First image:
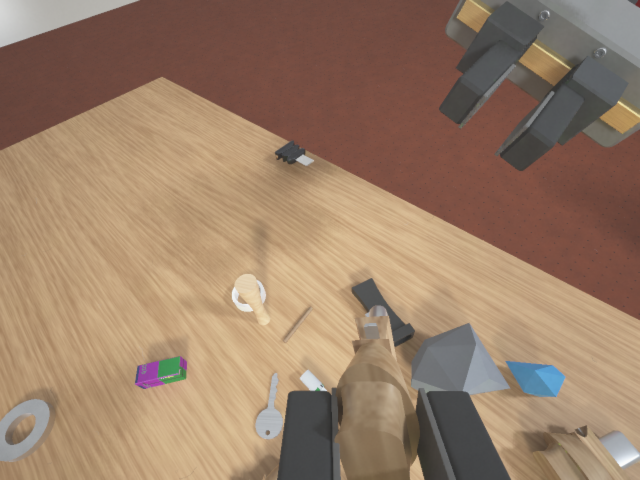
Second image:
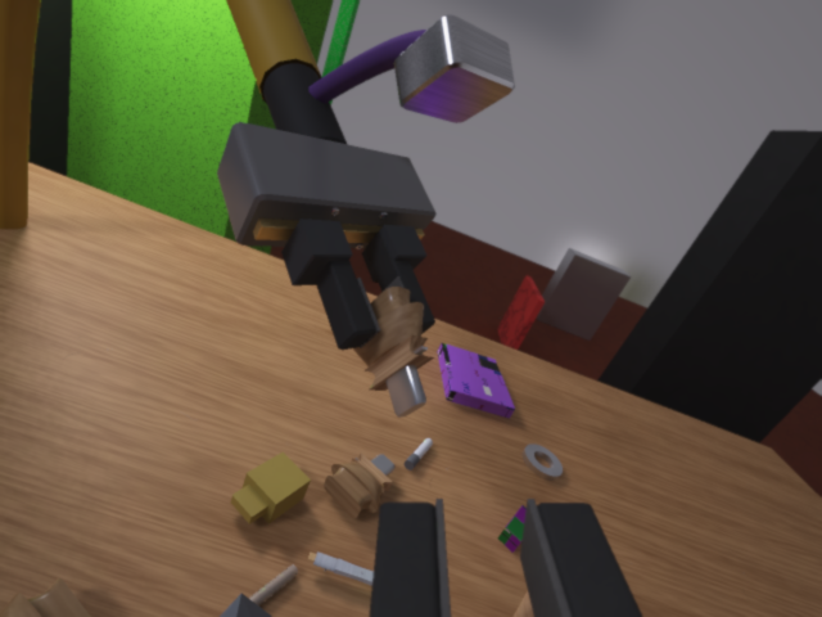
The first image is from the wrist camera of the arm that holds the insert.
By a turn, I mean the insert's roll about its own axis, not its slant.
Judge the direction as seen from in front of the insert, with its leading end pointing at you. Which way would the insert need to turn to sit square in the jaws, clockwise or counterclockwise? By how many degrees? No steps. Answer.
13 degrees counterclockwise
